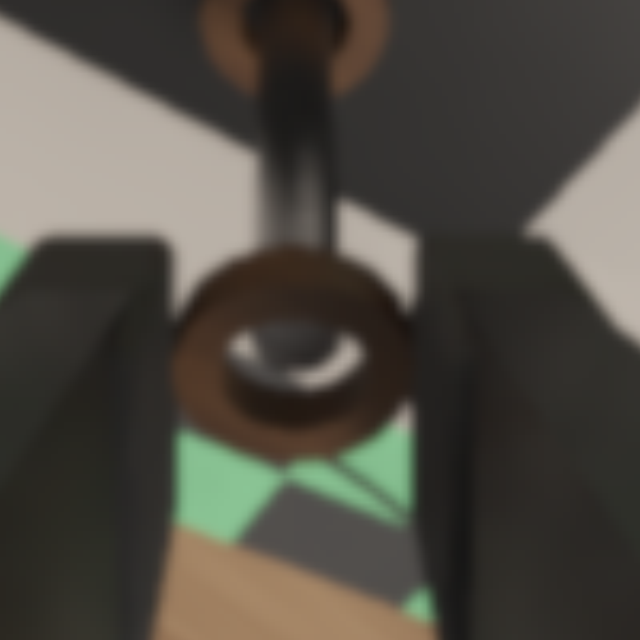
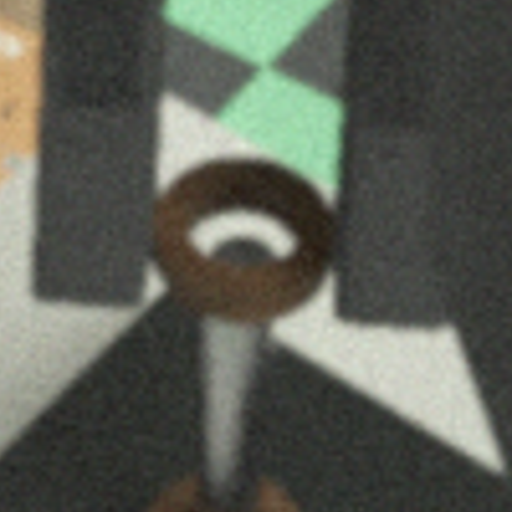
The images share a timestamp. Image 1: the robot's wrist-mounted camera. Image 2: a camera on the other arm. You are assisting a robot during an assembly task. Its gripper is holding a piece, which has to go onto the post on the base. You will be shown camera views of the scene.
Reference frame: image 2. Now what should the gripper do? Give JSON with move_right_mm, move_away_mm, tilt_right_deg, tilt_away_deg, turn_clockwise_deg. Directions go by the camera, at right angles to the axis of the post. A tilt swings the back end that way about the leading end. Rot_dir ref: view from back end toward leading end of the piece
{"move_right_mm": 0.2, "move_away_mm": -0.7, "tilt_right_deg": 0, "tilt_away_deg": 0, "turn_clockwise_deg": 0}
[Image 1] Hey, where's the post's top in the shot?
(296, 339)
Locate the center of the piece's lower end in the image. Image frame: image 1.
(293, 334)
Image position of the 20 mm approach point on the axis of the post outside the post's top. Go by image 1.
(297, 551)
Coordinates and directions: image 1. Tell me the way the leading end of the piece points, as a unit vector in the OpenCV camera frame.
[0.01, -0.65, 0.76]
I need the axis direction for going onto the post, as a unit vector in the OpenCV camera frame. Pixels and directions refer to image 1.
[0.01, -0.64, 0.77]
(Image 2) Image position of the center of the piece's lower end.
(241, 255)
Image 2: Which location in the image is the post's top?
(243, 262)
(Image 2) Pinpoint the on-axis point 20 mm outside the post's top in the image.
(253, 112)
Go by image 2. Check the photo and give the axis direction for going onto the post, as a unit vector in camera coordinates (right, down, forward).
[0.00, 0.73, 0.68]
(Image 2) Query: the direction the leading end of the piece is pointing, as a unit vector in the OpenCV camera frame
[0.00, 0.73, 0.69]
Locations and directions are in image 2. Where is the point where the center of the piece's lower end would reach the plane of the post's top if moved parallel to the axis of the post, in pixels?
(241, 256)
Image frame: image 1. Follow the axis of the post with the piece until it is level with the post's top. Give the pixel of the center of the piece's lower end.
(293, 332)
